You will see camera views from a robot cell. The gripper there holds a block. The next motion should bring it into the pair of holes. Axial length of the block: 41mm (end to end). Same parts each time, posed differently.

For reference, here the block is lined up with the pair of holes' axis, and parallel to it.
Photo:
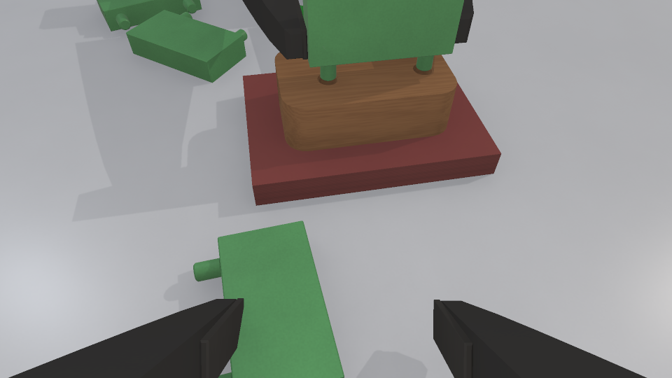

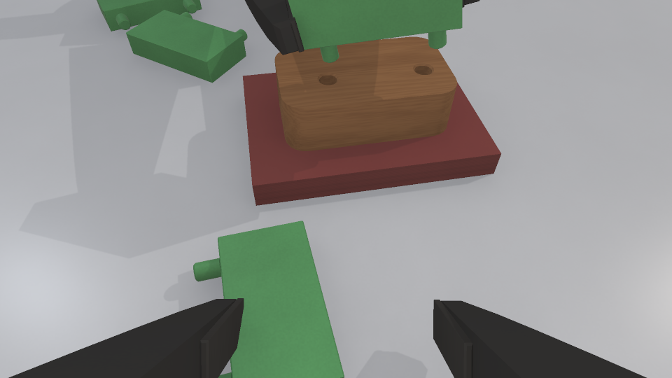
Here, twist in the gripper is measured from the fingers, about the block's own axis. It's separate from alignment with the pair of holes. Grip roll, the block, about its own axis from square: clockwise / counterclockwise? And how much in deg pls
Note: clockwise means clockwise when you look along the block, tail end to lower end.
clockwise, 13.6 degrees
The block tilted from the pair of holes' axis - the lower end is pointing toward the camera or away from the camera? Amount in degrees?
away, 3.3 degrees
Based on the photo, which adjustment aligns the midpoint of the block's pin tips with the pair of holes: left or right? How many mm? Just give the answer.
left, 2 mm
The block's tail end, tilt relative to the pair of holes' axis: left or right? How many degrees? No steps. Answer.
left, 11.7 degrees
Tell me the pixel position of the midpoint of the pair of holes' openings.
(376, 73)

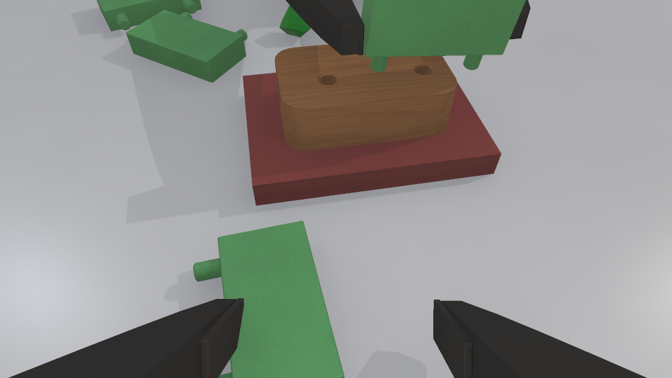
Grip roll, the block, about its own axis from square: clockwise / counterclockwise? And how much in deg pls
clockwise, 0.1 degrees
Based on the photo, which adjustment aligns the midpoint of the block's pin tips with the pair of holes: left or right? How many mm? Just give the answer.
left, 20 mm
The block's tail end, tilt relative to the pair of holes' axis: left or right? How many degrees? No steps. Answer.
right, 5.3 degrees
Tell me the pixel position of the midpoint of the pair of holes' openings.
(376, 73)
